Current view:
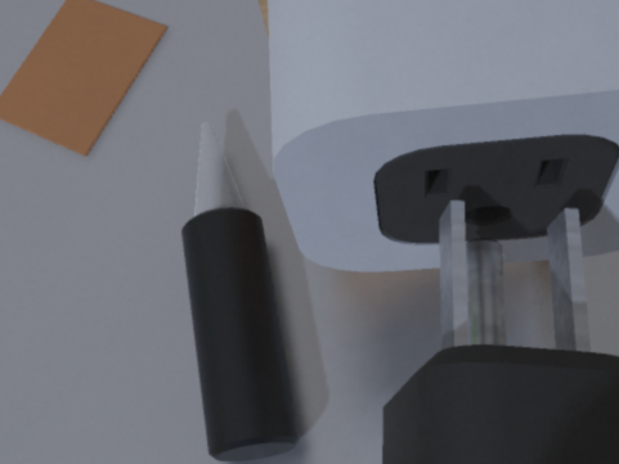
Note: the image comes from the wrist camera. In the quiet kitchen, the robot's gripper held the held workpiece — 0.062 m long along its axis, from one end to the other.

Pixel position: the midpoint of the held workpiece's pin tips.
(494, 227)

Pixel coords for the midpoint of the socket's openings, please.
(490, 197)

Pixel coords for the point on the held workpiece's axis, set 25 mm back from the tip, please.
(504, 441)

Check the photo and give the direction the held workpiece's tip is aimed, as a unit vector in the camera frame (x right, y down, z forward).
[0.08, -0.91, 0.41]

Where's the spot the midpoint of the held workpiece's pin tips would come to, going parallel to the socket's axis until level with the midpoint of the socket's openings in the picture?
(490, 201)

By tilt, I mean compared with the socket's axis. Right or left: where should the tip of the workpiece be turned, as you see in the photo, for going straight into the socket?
left

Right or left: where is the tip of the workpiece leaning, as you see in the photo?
right

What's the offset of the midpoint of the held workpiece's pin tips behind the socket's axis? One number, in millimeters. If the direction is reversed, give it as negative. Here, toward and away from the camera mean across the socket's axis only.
1

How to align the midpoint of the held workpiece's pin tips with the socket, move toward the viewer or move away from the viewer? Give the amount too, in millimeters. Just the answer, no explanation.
Toward, 1 mm

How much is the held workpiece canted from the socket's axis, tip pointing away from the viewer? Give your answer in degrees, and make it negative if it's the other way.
-1

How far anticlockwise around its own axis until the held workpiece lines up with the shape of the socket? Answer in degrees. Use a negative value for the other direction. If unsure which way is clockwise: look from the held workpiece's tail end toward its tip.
11

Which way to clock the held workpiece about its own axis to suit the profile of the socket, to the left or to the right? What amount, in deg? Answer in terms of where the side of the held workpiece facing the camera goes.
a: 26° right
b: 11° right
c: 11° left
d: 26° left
c

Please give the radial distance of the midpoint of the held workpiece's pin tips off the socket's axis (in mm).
1 mm
